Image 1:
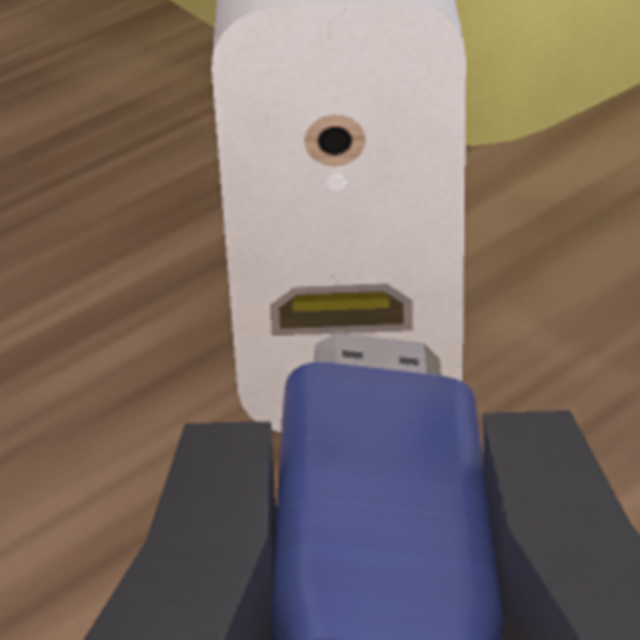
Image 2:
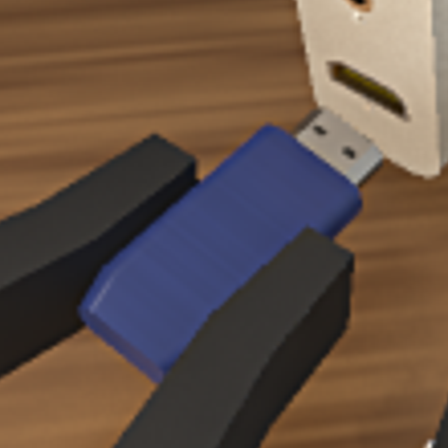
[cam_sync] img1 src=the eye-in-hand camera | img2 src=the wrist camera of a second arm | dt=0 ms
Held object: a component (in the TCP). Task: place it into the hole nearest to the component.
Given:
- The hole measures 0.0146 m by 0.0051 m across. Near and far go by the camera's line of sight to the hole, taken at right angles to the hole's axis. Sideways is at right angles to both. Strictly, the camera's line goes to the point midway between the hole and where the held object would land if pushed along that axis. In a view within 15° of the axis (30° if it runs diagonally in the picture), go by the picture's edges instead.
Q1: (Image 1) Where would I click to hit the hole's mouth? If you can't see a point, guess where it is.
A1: (341, 309)
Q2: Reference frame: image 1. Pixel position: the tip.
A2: (377, 353)
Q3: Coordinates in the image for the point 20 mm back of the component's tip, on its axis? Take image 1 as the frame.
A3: (380, 465)
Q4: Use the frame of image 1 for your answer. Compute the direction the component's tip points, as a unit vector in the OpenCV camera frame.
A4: [0.05, -0.42, 0.91]
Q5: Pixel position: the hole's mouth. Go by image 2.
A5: (367, 87)
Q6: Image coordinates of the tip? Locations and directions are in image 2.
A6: (350, 133)
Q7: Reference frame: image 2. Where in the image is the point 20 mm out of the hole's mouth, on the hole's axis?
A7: (290, 171)
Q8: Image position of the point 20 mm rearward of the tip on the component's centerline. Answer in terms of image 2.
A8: (265, 213)
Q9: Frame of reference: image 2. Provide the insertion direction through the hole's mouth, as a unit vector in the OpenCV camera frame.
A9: [0.54, -0.68, 0.50]
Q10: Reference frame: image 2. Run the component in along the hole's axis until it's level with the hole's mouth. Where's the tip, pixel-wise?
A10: (385, 94)
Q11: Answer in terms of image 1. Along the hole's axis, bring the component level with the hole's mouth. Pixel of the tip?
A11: (372, 301)
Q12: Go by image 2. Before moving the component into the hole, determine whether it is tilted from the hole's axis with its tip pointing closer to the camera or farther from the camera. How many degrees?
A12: 4° farther
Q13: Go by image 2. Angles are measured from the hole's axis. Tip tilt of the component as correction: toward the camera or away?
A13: As correction, the tip should be tilted 4° toward the camera.
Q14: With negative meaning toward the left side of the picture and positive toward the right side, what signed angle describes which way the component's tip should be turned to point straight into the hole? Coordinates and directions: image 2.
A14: -4°
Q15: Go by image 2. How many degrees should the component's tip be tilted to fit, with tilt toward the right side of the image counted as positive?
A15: -4°
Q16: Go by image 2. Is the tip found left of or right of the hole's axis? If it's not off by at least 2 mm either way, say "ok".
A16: Right
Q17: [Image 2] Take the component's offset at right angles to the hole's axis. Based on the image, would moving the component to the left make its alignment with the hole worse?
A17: No
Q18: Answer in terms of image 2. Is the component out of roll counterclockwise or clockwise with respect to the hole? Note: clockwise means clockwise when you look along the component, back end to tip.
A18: Clockwise
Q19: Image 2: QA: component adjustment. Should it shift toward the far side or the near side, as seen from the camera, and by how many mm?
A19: Far side, 3 mm
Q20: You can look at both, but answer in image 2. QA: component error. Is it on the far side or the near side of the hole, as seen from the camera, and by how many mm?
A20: Near side, 3 mm
